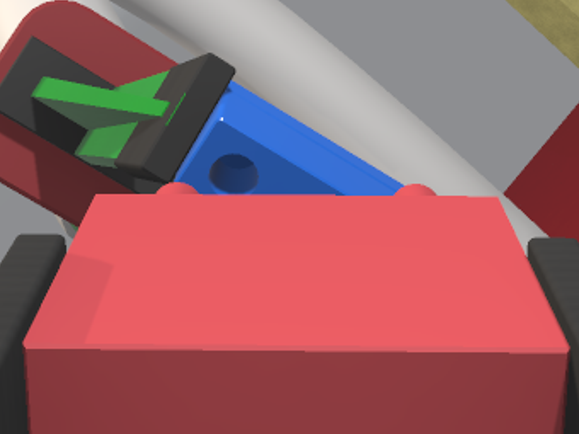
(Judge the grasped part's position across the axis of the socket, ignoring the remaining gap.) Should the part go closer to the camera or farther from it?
Farther

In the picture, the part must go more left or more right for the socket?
More right

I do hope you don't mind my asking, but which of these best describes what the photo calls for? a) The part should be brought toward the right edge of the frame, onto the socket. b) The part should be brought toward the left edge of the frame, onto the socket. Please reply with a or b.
a

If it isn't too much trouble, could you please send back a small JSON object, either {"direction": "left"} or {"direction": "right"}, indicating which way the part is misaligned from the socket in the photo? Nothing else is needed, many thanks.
{"direction": "left"}

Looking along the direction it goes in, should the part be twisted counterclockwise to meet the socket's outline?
No.

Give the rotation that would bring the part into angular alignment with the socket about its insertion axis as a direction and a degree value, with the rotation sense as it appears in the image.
clockwise 32.4 deg

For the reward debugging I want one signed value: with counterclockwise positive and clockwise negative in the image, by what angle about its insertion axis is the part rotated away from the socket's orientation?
32.4°
